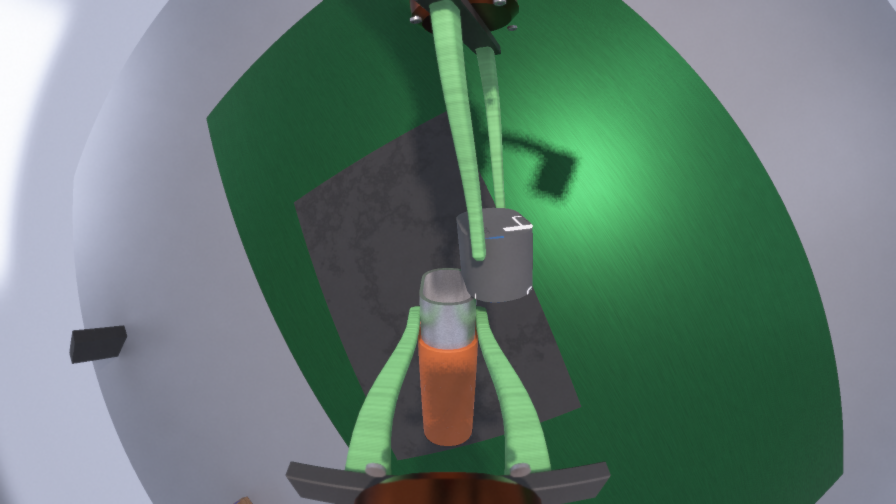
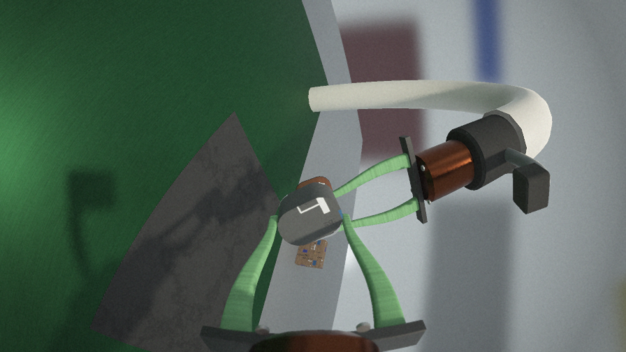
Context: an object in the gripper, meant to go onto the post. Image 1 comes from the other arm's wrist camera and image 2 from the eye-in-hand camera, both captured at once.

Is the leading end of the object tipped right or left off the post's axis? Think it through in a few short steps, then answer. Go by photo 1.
Leading end at [495, 278]
20 mm back along its center line: [493, 240]
If it were straight, that would be at [497, 239]
The difference has a component of 4.0 px left
At about 2.1 px/mm, that's 4.0 / 2.1 = 1.9 mm
Its tail end leans asin(1.9 / 20) = 5° that way, so its leading end points right
Final answer: Right
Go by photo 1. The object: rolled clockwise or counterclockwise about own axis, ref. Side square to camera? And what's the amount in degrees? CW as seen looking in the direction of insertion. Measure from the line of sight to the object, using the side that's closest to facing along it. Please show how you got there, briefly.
Across its leading end, its midline runs from [464, 282] to [524, 273]
Square to the camera, that would run from [464, 279] to [526, 276]
So it's rolled about 12° counterclockwise
Final answer: Counterclockwise, 12 degrees
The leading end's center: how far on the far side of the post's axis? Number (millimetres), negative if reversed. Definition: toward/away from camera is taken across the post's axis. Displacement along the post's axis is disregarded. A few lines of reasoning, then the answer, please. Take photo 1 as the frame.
Photo 1: leading end at [495, 278], post at [447, 284]
Photo 2: leading end at [307, 204], post at [316, 226]
Let g be the gap along the axis, d the offset away from photo 1's camera, and s the offset to the right in photo 1
s ≈ 23.3 mm
In photo 1 it looks 3.0 mm out along the axis: 0.9 g + 0.43 d - 0.03 s = 3.0
In photo 2 it looks -6.2 mm across the axis (right is positive): -0.98 d - 0.18 s = -6.2
Solving: g = 3.1 mm, d = 2.0 mm
Final answer: +2.0
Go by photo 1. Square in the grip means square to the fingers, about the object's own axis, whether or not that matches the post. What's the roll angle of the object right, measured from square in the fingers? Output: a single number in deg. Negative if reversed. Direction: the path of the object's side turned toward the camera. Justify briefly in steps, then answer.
Across its leading end, its midline runs from [464, 282] to [524, 273]
Square in the fingers, that would run from [465, 276] to [526, 279]
So it's rolled about 25° right
Final answer: +25
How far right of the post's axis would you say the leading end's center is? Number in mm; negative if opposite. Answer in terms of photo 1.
+23.3
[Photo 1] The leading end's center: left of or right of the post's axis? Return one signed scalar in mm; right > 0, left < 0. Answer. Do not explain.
+23.3
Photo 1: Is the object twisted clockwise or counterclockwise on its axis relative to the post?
Counterclockwise
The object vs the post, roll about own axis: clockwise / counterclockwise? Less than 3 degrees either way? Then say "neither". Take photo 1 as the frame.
Counterclockwise
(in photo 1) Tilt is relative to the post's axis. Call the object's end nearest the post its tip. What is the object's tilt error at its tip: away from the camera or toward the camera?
The tip is off by 3° away from the camera.
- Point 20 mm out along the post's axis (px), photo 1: [447, 246]
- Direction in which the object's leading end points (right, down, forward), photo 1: [0.10, 0.92, 0.38]
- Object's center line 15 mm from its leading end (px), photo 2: [308, 213]
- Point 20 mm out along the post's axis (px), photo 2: [317, 238]
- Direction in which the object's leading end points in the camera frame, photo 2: [-0.10, -0.33, 0.94]
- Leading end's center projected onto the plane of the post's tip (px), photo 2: [307, 202]
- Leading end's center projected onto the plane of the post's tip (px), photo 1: [494, 284]
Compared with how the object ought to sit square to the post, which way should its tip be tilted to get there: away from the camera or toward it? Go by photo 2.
Away from the camera
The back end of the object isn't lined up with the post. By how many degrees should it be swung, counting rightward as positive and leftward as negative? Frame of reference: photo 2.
-4°
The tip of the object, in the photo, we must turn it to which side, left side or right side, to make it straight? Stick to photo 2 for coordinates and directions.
right
